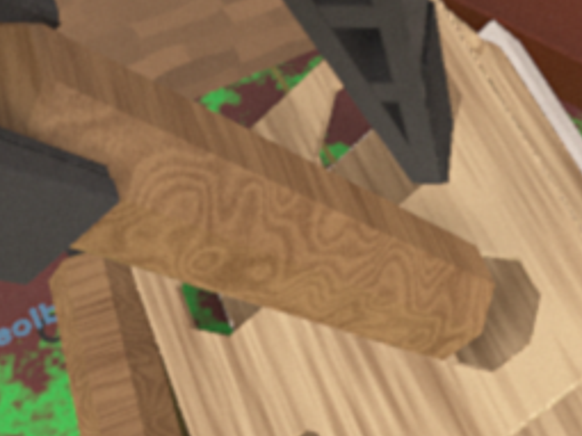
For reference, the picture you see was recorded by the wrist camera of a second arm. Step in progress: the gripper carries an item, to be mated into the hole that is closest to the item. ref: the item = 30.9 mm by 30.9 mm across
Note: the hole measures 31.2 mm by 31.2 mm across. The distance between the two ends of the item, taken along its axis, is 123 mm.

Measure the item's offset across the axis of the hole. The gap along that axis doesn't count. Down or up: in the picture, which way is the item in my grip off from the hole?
down
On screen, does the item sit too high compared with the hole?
No
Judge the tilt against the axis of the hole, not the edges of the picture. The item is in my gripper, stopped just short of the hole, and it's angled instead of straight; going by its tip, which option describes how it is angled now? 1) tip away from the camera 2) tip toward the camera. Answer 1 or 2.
2
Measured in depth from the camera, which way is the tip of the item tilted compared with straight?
Toward the camera
